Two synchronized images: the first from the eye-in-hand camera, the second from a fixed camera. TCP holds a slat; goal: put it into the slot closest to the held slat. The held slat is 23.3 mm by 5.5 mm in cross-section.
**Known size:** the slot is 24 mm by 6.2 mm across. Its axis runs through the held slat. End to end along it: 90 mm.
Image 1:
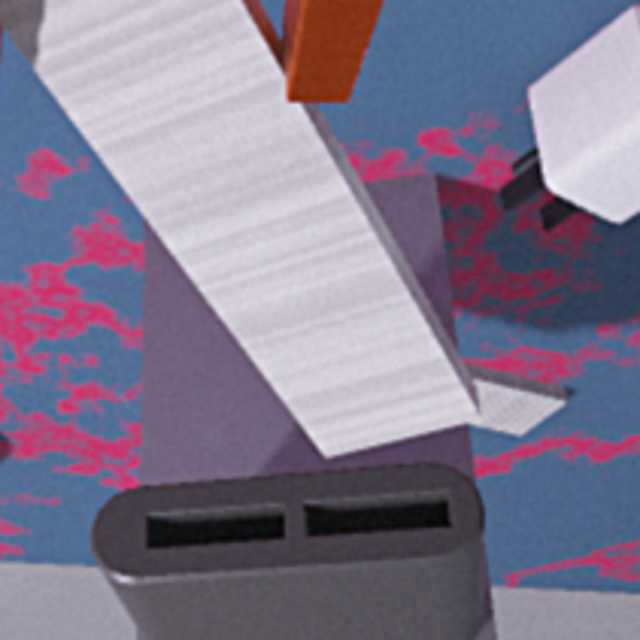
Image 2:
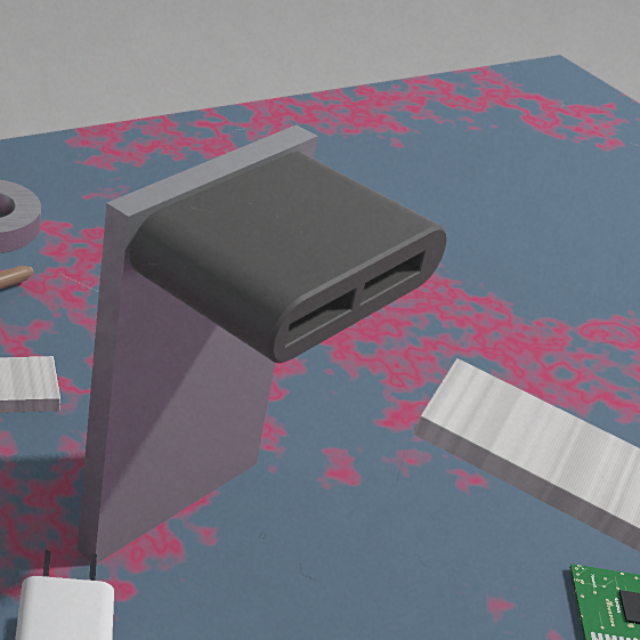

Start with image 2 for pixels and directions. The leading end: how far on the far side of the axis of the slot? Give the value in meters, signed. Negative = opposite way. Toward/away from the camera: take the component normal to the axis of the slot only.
-0.0058
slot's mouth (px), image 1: (377, 513)
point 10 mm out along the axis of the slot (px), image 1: (373, 488)
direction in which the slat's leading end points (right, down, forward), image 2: [-0.84, -0.44, 0.32]
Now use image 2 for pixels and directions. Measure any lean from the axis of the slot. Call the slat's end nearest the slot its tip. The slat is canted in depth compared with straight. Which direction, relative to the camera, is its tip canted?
Toward the camera
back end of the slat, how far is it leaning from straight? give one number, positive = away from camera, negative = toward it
+17.5°
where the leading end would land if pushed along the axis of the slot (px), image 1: (411, 525)
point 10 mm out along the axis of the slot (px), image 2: (355, 337)
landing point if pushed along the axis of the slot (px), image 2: (308, 316)
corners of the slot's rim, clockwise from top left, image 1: (305, 502), (447, 491), (451, 525), (307, 535)
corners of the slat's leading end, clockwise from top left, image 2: (456, 357), (448, 375), (412, 433), (420, 415)
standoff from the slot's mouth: 0.0357 m
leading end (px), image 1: (400, 423)
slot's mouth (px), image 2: (321, 317)
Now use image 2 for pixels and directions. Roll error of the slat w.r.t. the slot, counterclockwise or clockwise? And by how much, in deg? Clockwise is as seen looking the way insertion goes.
counterclockwise, 0.3°
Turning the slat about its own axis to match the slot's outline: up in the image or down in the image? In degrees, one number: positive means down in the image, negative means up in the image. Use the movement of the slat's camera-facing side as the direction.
-0.3
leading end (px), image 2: (434, 394)
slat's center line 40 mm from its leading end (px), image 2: (613, 485)
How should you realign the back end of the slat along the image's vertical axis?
Tilt it down
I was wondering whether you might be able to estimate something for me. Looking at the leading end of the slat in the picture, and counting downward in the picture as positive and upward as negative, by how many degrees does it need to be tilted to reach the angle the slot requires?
-5.0°
